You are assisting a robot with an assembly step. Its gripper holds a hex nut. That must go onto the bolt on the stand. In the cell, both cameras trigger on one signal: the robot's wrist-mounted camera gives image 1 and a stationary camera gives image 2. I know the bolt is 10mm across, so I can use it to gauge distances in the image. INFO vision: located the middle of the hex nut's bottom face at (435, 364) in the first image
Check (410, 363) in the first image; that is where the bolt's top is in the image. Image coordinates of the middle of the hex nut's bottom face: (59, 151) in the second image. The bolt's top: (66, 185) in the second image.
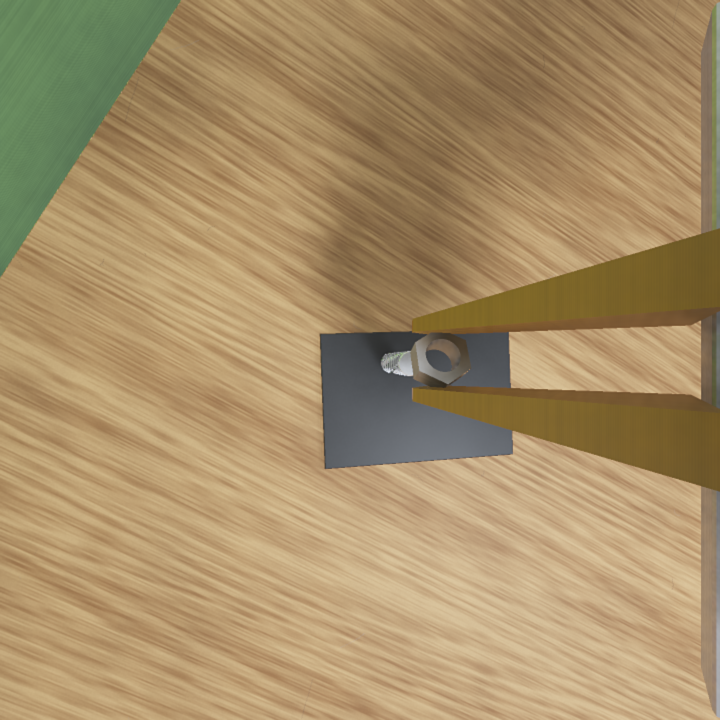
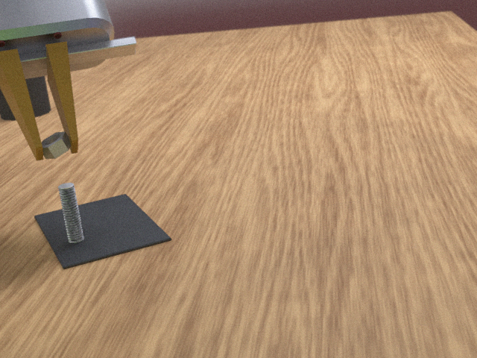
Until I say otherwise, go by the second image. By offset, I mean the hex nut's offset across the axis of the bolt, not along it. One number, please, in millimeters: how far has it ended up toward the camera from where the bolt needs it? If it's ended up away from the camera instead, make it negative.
-2 mm
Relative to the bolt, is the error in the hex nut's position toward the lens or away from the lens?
Away from the lens
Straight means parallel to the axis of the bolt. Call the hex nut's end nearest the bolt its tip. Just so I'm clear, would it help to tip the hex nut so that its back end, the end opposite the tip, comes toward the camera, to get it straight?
No
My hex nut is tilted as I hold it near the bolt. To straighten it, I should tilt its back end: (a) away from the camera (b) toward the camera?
a
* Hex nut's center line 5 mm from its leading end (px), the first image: (439, 359)
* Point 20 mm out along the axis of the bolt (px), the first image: (427, 364)
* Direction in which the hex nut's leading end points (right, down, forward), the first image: [-0.06, 0.36, 0.93]
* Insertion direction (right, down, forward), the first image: [-0.13, 0.00, 0.99]
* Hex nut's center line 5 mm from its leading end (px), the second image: (55, 144)
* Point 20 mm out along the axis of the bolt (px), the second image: (60, 154)
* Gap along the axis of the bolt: 21 mm
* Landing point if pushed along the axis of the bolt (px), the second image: (65, 184)
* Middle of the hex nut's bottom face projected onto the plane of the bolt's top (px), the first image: (416, 363)
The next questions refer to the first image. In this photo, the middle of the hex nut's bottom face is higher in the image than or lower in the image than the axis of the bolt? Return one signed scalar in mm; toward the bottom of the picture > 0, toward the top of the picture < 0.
0
